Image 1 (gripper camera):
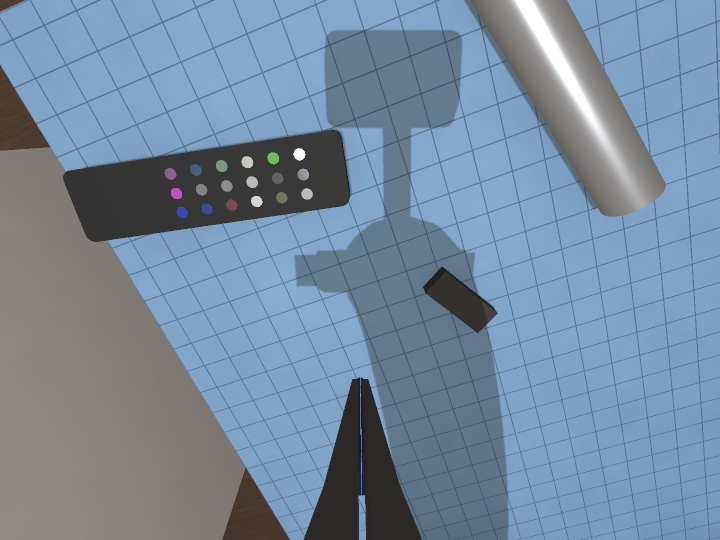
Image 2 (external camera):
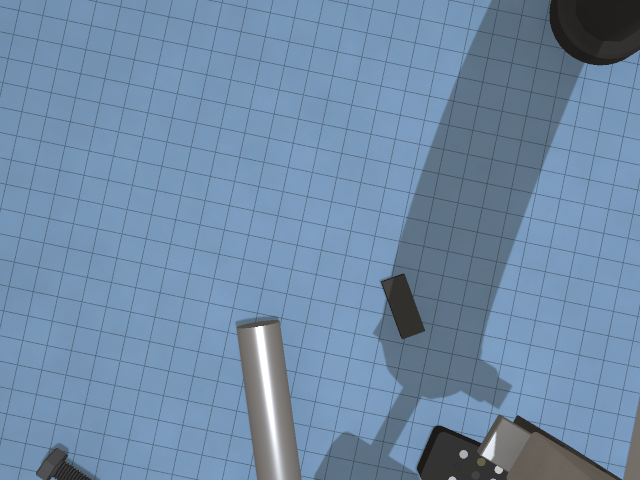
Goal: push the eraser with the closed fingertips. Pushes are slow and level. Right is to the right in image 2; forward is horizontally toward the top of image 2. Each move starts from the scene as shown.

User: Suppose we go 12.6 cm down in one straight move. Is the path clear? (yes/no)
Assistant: yes

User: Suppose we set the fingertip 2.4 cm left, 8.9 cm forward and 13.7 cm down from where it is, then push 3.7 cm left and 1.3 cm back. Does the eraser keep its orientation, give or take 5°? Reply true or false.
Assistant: false

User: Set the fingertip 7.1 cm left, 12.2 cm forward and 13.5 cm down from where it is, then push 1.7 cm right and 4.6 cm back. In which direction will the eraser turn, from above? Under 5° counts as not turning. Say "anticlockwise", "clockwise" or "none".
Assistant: none

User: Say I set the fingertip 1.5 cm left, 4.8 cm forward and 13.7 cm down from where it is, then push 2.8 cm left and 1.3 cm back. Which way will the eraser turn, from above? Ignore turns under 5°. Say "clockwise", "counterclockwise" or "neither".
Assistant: clockwise

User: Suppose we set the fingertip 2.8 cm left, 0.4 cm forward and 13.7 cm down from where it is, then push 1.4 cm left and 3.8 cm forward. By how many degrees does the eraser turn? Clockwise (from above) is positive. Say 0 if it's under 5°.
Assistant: 0

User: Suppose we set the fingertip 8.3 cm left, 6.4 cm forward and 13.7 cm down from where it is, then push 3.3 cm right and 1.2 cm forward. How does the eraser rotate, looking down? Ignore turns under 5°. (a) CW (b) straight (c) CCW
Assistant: a

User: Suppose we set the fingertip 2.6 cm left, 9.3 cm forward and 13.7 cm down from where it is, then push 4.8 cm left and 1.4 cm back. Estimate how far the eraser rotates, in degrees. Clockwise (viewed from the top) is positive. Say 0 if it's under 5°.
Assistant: -50

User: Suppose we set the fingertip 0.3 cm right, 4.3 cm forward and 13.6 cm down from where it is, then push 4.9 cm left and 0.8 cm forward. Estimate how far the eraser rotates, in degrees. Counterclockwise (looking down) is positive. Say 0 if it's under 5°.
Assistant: -31

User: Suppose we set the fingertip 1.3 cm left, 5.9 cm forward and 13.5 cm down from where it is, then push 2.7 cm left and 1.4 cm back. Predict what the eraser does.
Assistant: It slides, and turns clockwise by about 25° (seen from above).

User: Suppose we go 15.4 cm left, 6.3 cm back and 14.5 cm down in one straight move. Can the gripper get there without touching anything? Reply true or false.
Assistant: false

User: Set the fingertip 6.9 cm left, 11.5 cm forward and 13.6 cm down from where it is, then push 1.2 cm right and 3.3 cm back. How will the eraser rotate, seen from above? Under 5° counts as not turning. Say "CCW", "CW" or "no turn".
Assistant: no turn

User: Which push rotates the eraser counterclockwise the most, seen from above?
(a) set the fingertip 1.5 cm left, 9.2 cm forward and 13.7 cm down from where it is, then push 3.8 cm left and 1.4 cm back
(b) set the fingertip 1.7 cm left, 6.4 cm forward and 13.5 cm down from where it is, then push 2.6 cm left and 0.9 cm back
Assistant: (a)

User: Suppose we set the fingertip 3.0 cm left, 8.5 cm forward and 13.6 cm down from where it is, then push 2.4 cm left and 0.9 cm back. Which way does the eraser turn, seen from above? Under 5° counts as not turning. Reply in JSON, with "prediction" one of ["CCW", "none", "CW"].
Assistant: {"prediction": "CCW"}

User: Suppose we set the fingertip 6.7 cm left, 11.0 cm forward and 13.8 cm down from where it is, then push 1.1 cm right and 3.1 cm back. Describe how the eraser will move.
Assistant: It slides along with almost no turn.

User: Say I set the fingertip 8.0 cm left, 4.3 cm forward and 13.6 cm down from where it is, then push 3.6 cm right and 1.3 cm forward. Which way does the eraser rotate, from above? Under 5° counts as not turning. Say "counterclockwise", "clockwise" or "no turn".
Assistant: counterclockwise

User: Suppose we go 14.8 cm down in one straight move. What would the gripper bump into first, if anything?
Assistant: The table
